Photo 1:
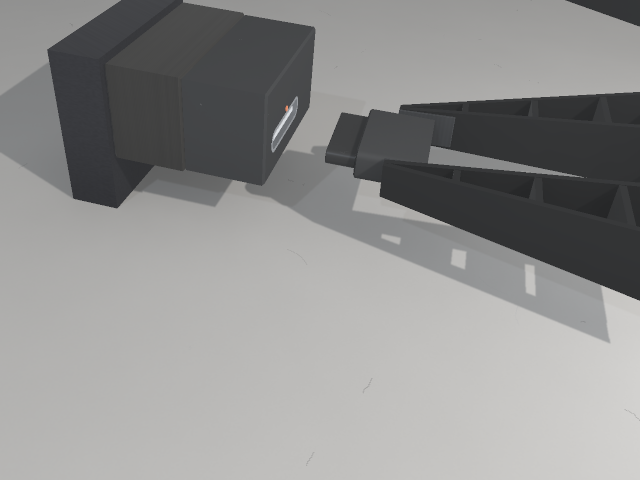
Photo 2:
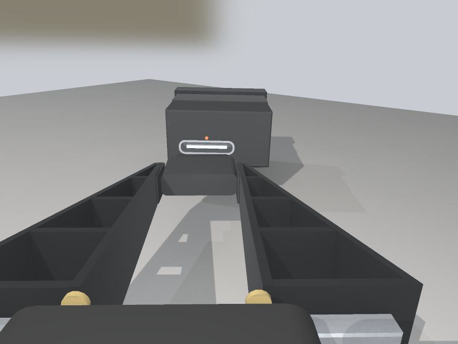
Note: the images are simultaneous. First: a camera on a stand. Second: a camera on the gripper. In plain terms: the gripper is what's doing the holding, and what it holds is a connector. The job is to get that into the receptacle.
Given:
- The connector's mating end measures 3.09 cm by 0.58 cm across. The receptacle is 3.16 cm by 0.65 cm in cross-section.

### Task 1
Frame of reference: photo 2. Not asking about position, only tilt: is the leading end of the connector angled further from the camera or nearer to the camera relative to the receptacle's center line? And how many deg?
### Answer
0°
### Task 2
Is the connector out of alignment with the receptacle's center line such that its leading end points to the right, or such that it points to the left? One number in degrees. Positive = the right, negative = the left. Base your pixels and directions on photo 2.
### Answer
-2
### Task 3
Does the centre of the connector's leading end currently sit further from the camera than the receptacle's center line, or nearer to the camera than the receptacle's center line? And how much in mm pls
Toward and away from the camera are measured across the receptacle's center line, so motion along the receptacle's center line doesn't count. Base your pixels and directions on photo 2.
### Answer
further, 0.9 mm
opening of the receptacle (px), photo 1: [285, 123]
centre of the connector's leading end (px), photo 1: [333, 136]
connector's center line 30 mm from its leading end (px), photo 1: [415, 151]
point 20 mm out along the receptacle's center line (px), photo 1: [338, 133]
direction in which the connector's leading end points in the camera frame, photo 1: [-0.97, -0.20, 0.11]
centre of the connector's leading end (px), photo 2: [201, 158]
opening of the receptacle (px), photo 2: [206, 147]
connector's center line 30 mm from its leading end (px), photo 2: [199, 180]
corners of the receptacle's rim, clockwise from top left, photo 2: [180, 141], [232, 142], [232, 153], [181, 152]
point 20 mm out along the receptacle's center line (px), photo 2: [204, 158]
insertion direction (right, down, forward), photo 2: [0.00, -0.38, 0.93]
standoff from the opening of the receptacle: 18.6 mm
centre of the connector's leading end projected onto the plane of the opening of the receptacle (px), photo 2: [204, 148]
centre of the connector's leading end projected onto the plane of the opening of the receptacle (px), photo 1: [284, 126]
